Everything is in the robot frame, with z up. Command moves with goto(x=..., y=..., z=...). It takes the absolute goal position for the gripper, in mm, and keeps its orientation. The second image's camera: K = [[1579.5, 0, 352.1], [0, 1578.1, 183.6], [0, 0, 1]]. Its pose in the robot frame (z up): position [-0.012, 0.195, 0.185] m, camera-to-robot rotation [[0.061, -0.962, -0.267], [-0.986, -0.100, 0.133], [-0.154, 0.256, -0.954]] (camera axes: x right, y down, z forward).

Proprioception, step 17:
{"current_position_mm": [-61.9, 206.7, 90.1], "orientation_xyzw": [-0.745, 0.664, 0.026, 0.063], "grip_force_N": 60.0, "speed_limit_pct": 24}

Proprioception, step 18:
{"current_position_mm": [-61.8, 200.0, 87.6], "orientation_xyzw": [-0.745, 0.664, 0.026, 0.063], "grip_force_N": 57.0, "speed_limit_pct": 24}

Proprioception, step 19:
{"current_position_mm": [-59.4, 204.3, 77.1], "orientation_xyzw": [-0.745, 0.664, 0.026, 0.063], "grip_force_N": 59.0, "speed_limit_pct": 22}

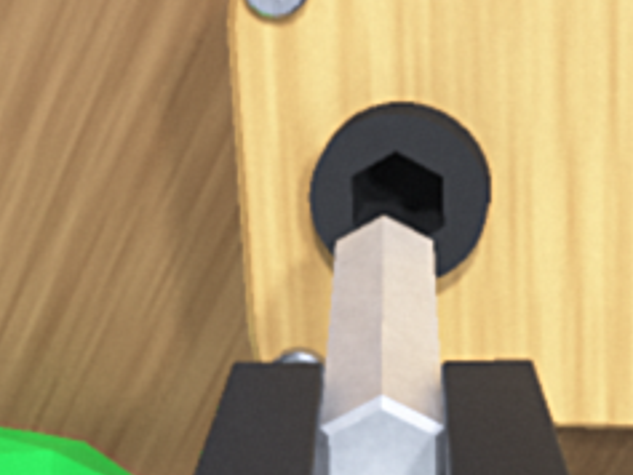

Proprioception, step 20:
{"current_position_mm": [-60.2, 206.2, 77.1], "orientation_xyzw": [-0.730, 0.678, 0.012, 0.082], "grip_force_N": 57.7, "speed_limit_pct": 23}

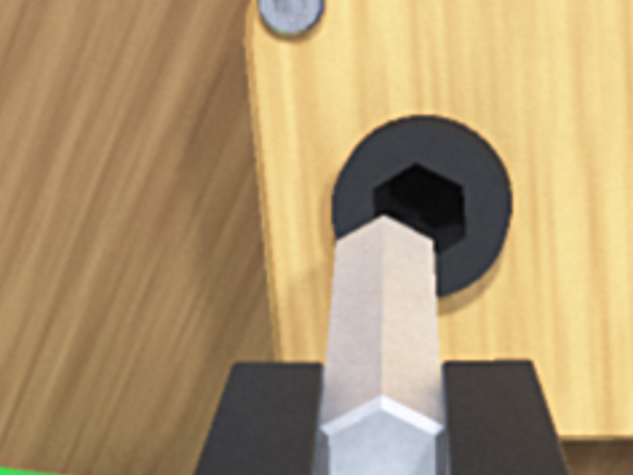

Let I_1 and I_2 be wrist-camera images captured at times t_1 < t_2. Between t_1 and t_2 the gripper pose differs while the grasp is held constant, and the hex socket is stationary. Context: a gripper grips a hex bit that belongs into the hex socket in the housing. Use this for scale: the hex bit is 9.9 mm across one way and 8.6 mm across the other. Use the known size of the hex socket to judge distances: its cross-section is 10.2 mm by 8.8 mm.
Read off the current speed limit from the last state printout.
23%
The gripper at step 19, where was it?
[-59.4, 204.3, 77.1]
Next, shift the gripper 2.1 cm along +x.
goto(x=-39.2, y=206.2, z=77.1)
